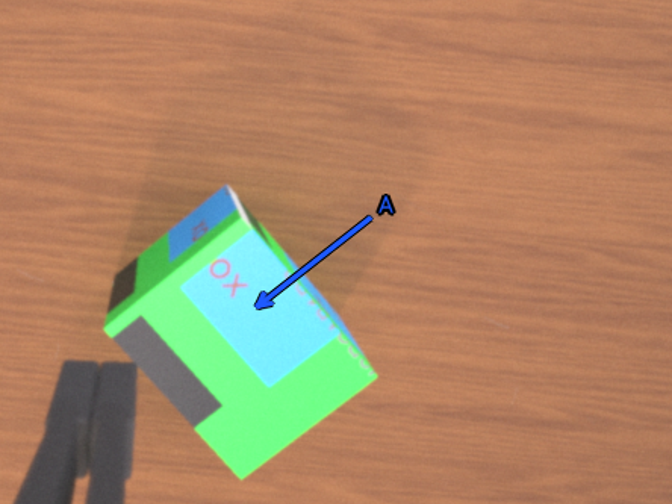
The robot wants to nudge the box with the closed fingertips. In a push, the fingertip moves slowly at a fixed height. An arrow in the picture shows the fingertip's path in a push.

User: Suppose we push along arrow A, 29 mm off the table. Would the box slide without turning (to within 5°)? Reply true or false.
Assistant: true
